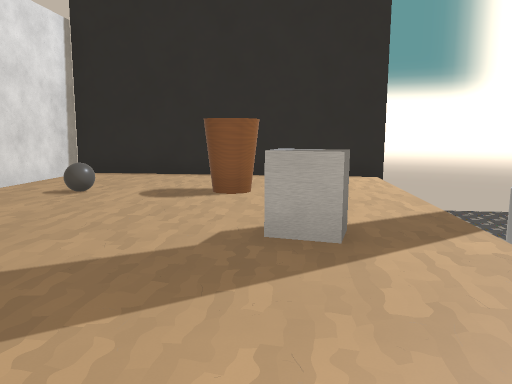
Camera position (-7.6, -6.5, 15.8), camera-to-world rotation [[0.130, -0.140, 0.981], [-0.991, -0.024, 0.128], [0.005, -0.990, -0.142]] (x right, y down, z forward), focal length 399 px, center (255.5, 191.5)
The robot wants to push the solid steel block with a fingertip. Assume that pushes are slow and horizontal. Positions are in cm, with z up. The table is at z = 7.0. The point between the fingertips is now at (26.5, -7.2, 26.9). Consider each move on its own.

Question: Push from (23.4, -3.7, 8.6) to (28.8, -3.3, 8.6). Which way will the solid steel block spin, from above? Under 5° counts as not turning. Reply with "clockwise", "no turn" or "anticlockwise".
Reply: clockwise

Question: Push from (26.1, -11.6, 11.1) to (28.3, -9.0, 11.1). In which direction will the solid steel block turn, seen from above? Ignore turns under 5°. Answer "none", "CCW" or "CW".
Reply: CCW

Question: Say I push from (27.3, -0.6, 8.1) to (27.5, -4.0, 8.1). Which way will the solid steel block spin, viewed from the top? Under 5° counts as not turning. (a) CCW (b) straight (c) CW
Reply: b

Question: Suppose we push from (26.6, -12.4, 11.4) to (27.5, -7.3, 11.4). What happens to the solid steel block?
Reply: It slides along with almost no turn.

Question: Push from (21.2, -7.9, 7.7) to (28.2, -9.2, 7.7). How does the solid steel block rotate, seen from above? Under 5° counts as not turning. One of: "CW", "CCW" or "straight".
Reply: CCW

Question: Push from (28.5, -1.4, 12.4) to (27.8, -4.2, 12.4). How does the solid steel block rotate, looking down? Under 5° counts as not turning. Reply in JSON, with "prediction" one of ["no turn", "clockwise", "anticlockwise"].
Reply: {"prediction": "no turn"}
